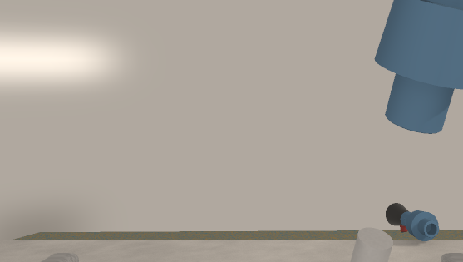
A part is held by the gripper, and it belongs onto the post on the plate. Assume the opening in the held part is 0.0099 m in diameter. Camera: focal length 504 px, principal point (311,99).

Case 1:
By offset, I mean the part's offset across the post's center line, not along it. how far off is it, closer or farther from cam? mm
farther, 3 mm
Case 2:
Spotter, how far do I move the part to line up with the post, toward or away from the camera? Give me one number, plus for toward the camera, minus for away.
+3 mm
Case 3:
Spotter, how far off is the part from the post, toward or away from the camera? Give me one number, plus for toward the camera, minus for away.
-3 mm
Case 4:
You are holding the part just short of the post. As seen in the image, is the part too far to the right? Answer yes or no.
Yes
